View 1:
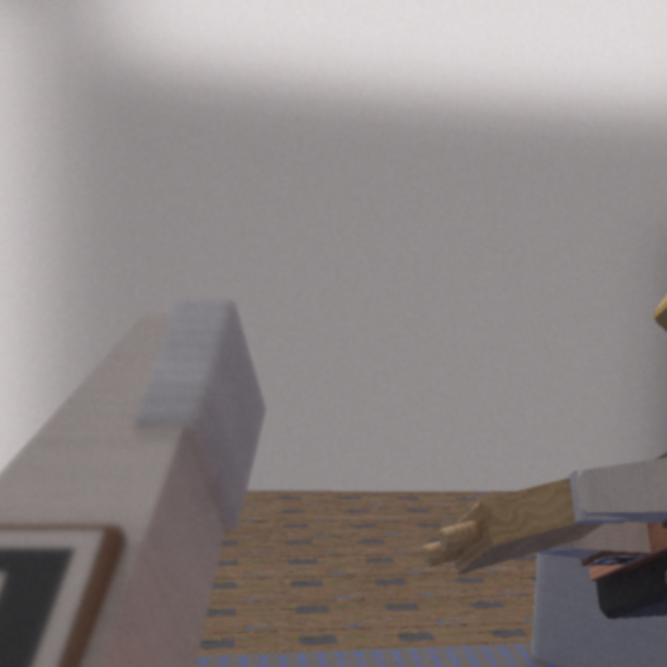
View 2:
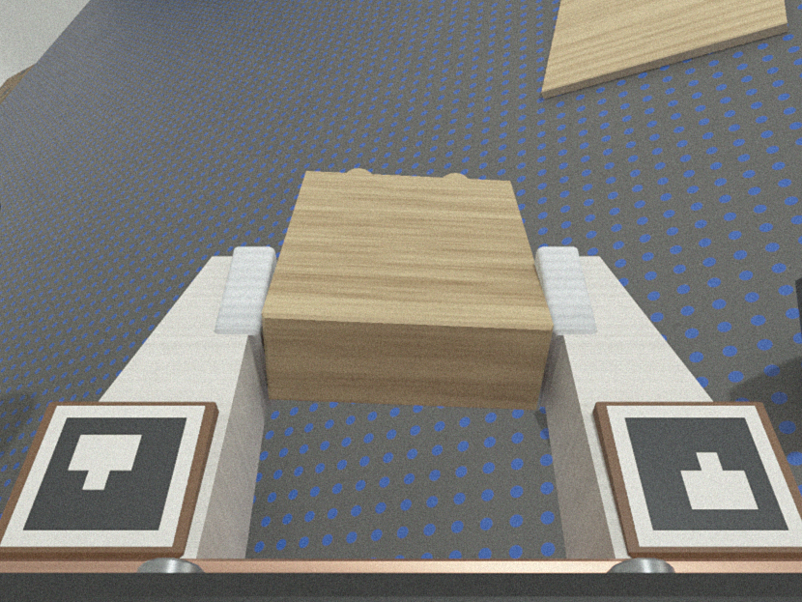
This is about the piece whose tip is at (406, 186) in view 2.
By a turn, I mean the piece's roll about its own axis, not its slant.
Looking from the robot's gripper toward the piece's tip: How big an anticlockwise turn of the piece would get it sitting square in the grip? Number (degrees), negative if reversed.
2.8
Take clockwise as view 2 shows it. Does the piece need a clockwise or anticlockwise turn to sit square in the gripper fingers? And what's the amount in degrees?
Anticlockwise, 2.8°
